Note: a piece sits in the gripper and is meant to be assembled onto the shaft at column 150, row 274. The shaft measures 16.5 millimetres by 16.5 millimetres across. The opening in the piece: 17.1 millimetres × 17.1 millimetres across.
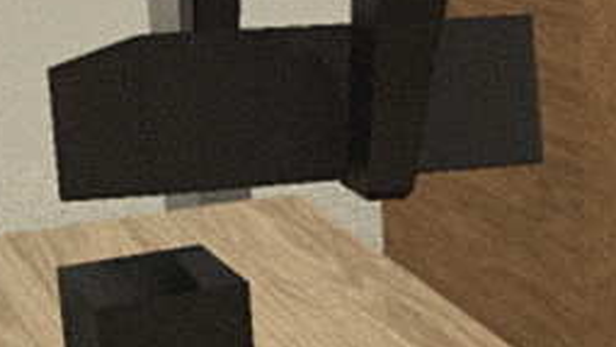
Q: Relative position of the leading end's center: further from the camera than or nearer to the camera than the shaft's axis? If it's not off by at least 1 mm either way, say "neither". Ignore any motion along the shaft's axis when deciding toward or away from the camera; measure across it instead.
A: Further
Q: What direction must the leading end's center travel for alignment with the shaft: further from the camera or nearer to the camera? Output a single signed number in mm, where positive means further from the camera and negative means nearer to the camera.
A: -4.4
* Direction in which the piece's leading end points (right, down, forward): [0.08, 0.99, 0.07]
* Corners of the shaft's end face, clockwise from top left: [55, 266], [200, 243], [249, 281], [95, 307]
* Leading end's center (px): [289, 184]
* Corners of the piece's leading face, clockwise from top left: [55, 203], [394, 174], [551, 163], [153, 196]
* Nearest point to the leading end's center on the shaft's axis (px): [144, 204]
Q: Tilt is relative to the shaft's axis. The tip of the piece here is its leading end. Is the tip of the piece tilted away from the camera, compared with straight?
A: No
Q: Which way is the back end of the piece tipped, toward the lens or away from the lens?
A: Away from the lens
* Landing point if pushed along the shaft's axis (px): [294, 252]
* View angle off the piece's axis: 89.8°
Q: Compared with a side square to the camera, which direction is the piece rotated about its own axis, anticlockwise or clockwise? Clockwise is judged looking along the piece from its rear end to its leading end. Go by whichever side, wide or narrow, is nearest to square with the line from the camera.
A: Anticlockwise
